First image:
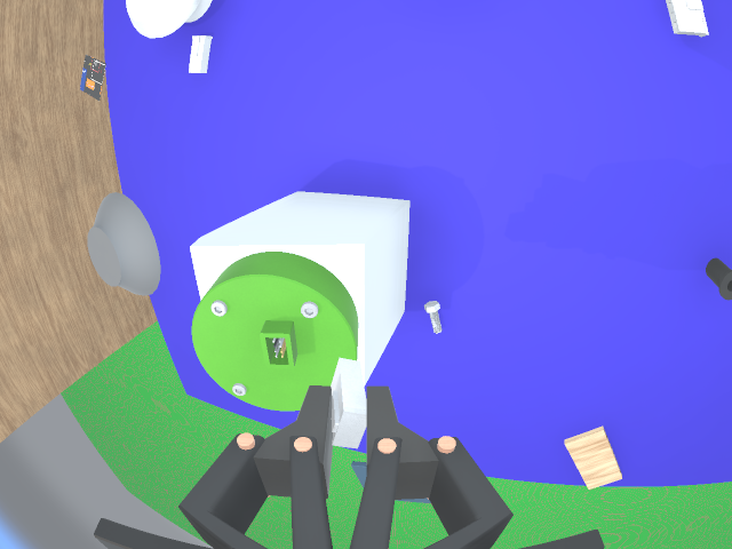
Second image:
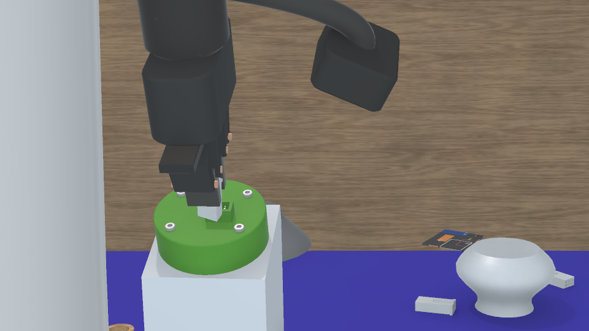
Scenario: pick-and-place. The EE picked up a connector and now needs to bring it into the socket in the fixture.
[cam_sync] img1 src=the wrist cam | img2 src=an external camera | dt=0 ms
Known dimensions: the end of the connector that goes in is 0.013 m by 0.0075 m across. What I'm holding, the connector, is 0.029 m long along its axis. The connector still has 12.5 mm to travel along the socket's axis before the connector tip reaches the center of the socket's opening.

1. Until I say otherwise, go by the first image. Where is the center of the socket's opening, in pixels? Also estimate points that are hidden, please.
(277, 351)
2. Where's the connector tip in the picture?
(345, 373)
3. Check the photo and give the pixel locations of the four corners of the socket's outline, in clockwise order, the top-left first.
(265, 337), (284, 338), (289, 365), (270, 364)
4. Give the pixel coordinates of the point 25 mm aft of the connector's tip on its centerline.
(349, 420)
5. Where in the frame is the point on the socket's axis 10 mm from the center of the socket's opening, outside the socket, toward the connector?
(272, 367)
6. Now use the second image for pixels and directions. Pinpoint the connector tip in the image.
(209, 215)
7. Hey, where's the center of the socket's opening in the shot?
(218, 205)
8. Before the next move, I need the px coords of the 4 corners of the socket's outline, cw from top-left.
(209, 201), (229, 201), (228, 209), (207, 208)
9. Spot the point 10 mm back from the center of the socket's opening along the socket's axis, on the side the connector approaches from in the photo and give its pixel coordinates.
(217, 192)
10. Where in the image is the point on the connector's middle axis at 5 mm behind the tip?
(209, 209)
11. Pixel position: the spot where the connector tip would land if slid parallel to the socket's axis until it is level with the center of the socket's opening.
(212, 231)
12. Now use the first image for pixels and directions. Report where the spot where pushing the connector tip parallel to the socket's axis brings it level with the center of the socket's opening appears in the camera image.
(346, 352)
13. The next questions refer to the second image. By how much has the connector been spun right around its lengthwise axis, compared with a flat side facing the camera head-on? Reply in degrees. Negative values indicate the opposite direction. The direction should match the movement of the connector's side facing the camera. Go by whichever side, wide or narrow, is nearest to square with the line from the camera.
-27
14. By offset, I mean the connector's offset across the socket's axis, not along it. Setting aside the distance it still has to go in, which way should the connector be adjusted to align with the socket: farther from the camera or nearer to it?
Farther
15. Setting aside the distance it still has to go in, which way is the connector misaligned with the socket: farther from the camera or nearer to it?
Nearer
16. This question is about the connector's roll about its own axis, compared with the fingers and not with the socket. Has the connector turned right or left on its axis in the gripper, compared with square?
Left
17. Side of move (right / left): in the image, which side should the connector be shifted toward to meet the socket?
Right
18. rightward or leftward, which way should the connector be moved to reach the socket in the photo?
rightward
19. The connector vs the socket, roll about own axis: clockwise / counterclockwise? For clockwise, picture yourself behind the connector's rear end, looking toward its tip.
Clockwise
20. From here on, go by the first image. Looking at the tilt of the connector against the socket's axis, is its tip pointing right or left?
Left
